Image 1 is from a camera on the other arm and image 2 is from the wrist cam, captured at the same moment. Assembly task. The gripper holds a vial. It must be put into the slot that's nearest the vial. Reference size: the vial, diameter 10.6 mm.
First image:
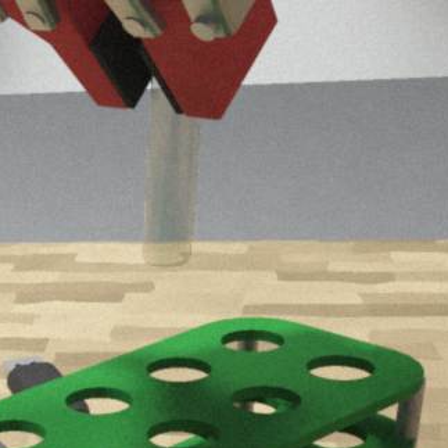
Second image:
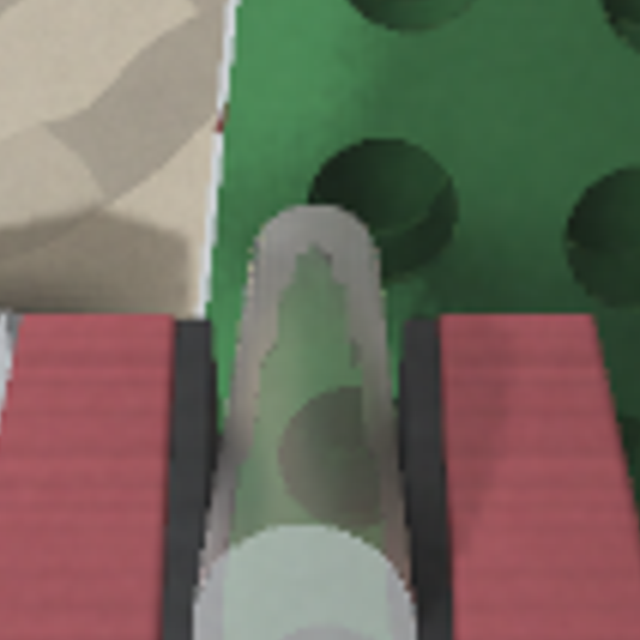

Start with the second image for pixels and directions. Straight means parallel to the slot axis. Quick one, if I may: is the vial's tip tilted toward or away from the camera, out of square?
Away

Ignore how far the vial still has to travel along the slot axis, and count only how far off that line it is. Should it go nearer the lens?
No

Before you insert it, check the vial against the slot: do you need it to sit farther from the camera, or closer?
Farther

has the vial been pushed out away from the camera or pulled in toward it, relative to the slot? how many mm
pulled in toward the camera, 2.5 mm

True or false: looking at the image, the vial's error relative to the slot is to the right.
False
